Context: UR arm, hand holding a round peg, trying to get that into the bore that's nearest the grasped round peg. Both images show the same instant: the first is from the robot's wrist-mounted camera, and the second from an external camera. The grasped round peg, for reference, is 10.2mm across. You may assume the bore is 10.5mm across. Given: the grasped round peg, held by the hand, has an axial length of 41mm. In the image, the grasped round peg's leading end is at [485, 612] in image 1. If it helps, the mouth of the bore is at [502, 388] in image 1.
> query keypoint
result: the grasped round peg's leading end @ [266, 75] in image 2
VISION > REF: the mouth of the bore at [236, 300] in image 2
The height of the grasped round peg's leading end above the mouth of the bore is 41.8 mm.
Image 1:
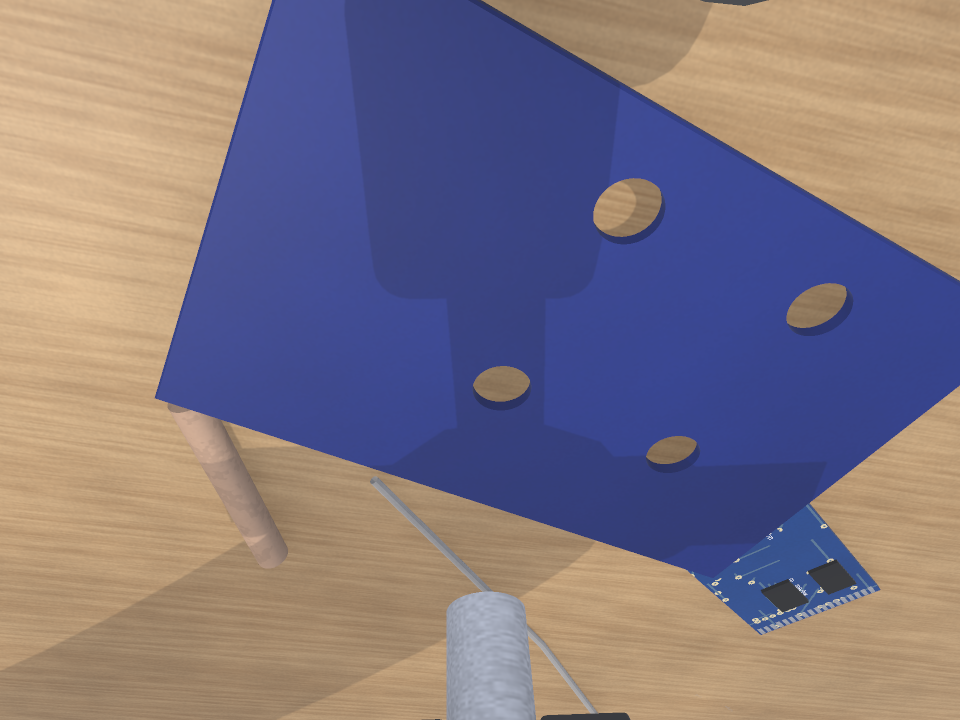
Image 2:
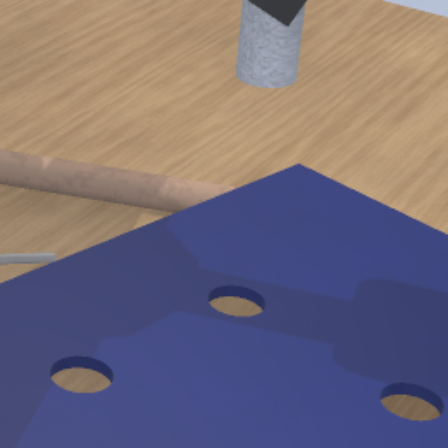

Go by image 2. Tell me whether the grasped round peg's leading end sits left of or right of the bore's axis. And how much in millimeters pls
Left, 0.9 mm
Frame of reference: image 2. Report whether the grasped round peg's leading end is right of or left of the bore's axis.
Left
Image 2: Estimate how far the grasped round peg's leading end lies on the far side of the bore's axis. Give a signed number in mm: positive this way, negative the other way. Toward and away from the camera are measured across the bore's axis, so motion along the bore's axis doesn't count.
4.4
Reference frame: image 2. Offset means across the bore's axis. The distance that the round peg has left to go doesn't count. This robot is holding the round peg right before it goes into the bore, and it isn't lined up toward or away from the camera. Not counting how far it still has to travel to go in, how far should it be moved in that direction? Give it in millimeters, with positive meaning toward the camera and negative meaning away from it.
+4.4 mm
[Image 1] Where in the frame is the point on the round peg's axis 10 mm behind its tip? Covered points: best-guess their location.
[489, 693]
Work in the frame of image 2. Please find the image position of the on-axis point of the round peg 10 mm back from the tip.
[271, 19]
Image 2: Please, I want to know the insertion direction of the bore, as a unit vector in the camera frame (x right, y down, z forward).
[-0.07, 0.86, 0.50]
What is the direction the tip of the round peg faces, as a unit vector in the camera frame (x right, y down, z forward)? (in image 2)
[-0.03, 0.86, 0.50]
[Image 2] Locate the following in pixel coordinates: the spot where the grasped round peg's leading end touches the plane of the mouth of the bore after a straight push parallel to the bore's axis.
[233, 287]
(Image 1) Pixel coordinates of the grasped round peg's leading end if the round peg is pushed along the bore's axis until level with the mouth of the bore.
[478, 395]
